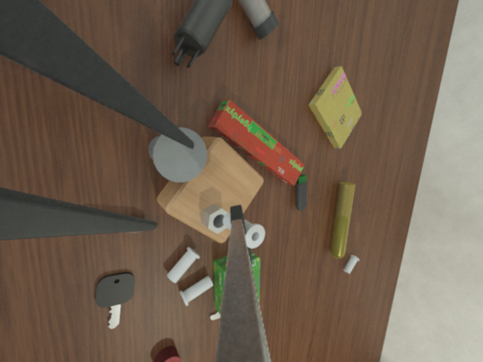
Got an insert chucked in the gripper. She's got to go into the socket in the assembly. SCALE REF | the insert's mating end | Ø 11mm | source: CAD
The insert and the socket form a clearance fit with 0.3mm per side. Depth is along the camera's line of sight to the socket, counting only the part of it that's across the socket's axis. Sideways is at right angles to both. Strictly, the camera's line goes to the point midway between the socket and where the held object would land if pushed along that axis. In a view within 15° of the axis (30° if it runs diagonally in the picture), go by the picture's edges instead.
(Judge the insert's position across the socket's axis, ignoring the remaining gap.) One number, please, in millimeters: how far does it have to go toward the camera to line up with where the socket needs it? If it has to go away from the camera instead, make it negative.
-8 mm
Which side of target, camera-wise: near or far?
Near.
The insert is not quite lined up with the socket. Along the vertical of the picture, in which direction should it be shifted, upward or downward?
Downward
